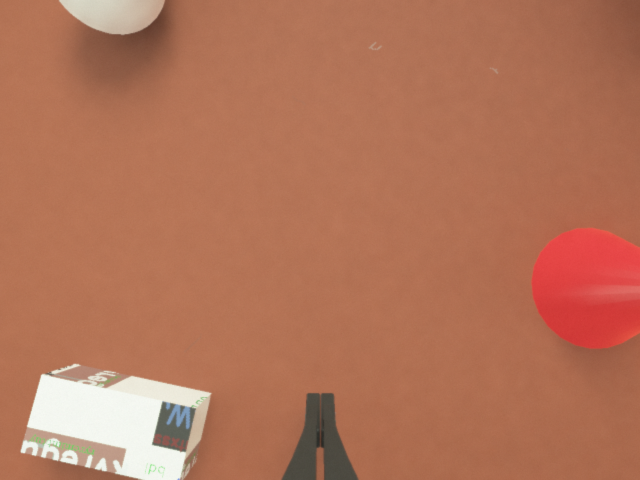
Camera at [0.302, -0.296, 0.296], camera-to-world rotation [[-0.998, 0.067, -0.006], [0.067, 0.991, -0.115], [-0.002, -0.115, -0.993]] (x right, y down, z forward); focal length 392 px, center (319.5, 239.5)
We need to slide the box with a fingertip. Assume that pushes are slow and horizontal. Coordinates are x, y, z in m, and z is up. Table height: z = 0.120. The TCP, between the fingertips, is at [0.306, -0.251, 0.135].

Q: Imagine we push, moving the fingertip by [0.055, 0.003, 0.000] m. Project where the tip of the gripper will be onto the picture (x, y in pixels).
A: [181, 417]

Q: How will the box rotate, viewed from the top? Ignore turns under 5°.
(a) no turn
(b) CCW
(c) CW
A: a
